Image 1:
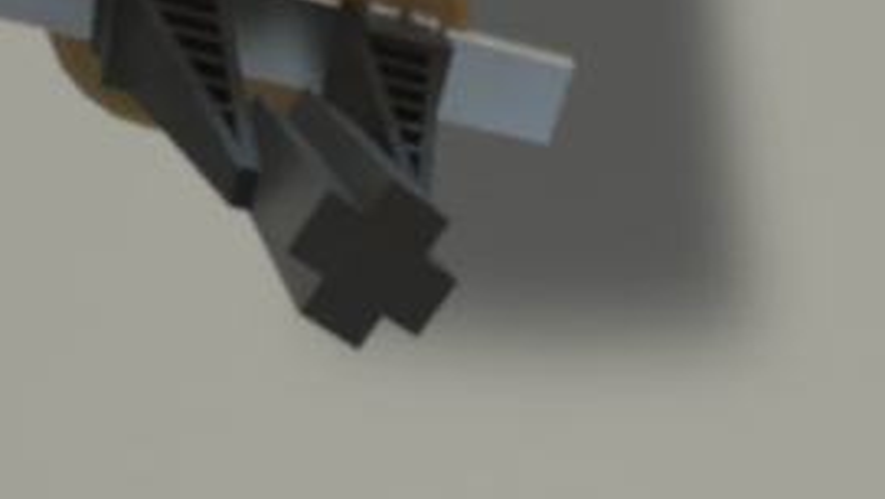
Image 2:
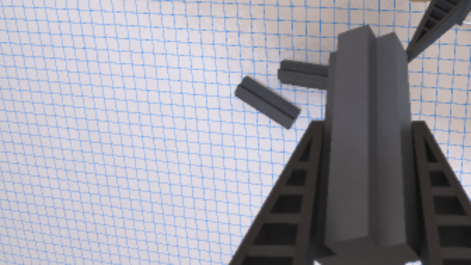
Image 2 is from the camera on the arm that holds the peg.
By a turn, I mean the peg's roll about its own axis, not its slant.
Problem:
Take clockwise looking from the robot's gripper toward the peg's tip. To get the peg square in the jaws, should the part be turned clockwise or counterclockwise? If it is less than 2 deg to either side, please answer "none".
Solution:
Clockwise
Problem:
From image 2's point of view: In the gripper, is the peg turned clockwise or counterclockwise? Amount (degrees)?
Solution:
24 deg counterclockwise
